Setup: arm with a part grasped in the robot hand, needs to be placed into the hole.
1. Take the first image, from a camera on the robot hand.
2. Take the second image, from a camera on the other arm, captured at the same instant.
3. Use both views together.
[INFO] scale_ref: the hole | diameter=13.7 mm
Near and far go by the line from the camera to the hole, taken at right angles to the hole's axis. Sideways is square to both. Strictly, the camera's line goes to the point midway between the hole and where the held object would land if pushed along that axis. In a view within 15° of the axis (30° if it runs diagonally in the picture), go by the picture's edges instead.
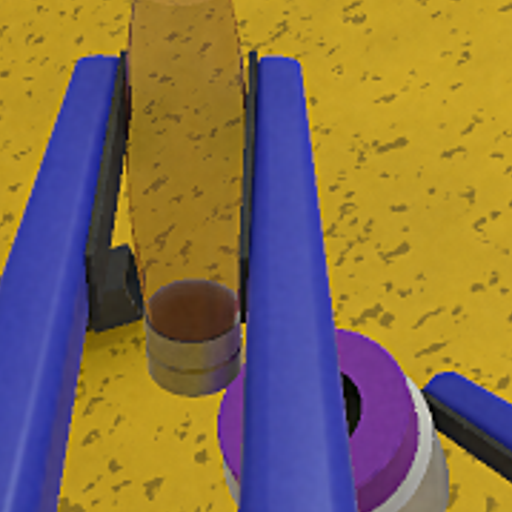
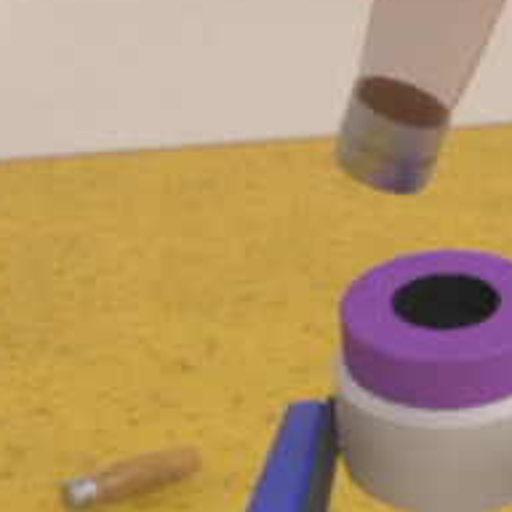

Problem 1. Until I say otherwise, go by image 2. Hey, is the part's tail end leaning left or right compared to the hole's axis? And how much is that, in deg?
right, 21°
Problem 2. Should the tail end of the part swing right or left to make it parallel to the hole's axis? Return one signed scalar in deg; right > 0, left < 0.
-21
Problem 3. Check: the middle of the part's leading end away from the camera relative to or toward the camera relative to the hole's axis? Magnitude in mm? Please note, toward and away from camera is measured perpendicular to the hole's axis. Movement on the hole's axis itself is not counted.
away, 10 mm
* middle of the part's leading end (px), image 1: (195, 365)
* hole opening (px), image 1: (311, 411)
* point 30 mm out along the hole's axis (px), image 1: (254, 286)
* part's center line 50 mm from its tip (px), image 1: (183, 34)
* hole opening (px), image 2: (445, 300)
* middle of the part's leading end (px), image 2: (380, 168)
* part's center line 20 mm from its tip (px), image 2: (430, 20)
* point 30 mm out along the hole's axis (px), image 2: (435, 70)
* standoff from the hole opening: 13 mm
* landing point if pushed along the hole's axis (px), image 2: (386, 262)
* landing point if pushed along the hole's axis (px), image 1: (222, 416)
